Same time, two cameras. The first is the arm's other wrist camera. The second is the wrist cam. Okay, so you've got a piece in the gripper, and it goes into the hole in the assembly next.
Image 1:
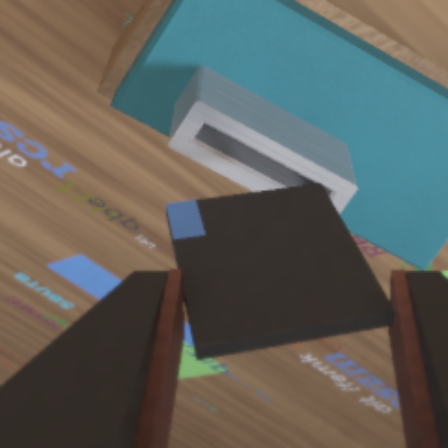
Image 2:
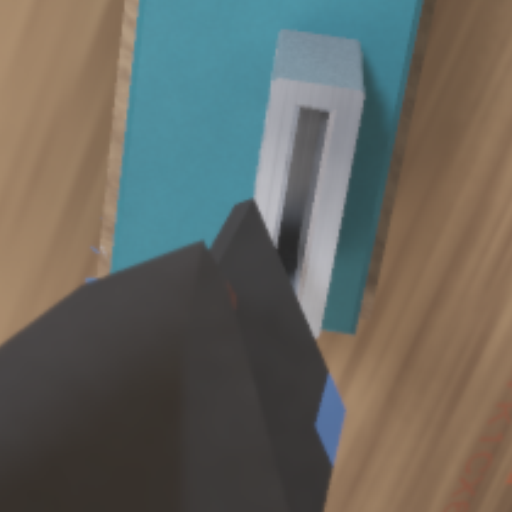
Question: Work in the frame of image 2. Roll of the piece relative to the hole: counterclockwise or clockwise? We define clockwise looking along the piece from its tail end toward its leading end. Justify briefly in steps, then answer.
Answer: Across its leading end, its midline runs from [281, 309] to [300, 304]
Matched to the hole, that would run from [281, 304] to [301, 309]
So it's rolled about 32° counterclockwise
Final answer: Counterclockwise

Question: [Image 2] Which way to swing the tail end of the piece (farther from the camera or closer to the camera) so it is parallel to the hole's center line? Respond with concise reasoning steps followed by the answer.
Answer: If it were straight, the piece would be seen about 36° from end-on
It's seen about 28° from end-on
Its tail end leans 36 - 28 = 8° closer to the camera, so its leading end points farther from the camera
Final answer: Farther

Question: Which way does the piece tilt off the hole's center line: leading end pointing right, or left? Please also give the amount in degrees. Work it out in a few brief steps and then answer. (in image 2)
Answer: Leading end at [291, 307]
10 mm back along its center line: [273, 357]
If it were straight, that would be at [287, 372]
The difference has a component of 15.4 px left
At about 10.86 px/mm, that's 15.4 / 10.86 = 1.4 mm
Its tail end leans asin(1.4 / 10) = 8° that way, so its leading end points right
Final answer: 8 degrees right

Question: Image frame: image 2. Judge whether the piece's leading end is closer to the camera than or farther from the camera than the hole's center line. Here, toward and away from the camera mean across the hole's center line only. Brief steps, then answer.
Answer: Image 2: leading end at [291, 307], hole at [297, 214]
Image 1: leading end at [245, 198], hole at [264, 166]
Let g be the gap along the axis, d the offset away from image 2's camera, and s the offset to the right in image 2
s ≈ -0.1 mm
In image 2 it looks 9.2 mm out along the axis: 0.52 g + 0.86 d = 9.2
In image 1 it looks 4.5 mm out along the axis: 0.52 g - 0.41 d + 0.75 s = 4.5
Solving: g = 11.7 mm, d = 3.6 mm
Final answer: Farther
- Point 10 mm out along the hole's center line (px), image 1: [265, 201]
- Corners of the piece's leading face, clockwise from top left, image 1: [165, 203], [320, 182], [320, 194], [166, 215]
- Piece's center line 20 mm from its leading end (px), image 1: [275, 275]
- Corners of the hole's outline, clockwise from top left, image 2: [299, 109], [329, 114], [294, 311], [266, 307]
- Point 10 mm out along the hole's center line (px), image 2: [294, 266]
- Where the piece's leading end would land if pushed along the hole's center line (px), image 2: [294, 242]
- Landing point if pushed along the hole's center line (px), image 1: [244, 158]
